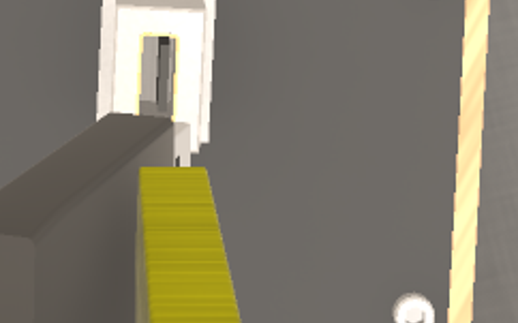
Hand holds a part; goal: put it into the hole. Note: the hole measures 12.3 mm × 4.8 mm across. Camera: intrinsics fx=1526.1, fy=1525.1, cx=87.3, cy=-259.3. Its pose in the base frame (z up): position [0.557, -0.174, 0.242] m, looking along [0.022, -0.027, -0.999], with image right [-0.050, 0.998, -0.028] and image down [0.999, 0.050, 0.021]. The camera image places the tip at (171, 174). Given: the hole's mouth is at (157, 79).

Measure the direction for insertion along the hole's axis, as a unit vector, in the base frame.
[0.00, 0.00, -1.00]
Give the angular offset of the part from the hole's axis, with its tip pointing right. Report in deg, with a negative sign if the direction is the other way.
17
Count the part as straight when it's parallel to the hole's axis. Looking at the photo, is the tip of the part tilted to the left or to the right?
To the right.
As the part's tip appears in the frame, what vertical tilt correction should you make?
Tip tilted up
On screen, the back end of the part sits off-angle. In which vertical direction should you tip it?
Down
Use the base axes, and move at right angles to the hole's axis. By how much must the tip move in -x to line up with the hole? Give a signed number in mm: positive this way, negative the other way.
0.0
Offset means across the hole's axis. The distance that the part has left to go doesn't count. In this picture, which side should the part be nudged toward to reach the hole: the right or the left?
It should be nudged toward the left.
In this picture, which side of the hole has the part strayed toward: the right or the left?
It has strayed toward the right.
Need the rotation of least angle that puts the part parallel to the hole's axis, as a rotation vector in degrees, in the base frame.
[-18, 1, 0]
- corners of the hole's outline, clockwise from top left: (142, 35), (176, 37), (172, 124), (138, 122)
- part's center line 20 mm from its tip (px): (116, 225)
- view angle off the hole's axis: 14 degrees
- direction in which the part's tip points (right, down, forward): [0.33, 0.01, 0.95]
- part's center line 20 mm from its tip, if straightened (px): (176, 235)
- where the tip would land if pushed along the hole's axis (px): (163, 80)
